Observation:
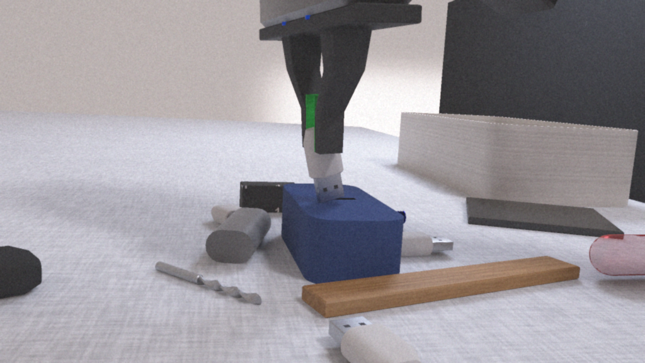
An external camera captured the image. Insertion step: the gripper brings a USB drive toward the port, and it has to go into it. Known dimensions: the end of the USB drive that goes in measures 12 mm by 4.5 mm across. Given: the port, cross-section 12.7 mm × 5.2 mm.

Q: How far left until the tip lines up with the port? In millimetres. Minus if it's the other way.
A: -5.6
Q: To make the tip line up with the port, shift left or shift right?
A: Right
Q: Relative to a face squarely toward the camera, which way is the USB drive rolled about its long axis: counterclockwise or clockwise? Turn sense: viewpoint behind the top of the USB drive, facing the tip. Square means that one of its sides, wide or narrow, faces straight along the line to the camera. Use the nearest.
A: Counterclockwise
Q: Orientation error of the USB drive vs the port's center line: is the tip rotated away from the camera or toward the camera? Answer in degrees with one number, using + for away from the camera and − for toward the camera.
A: +8
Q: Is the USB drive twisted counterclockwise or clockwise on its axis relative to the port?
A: Counterclockwise
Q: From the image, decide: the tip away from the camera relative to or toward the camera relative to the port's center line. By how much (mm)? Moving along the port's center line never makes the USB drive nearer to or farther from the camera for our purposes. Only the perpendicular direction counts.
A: Can't tell exactly from this view: somewhere between 14.0 mm toward and 2.0 mm toward. A closer look or another angle would help.
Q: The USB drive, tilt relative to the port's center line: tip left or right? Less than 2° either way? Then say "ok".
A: Right
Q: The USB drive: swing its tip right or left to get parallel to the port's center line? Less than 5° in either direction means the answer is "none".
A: Left
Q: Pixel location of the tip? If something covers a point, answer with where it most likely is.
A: (330, 198)
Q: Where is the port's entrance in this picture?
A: (342, 198)
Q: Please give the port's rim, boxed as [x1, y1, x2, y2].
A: [328, 197, 357, 199]
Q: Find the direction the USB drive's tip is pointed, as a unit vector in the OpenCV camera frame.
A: [0.17, 0.95, 0.27]
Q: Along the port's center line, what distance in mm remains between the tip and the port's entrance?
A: 1.7 mm
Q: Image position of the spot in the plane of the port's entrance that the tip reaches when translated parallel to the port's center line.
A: (330, 202)
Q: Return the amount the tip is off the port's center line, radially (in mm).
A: 12.9
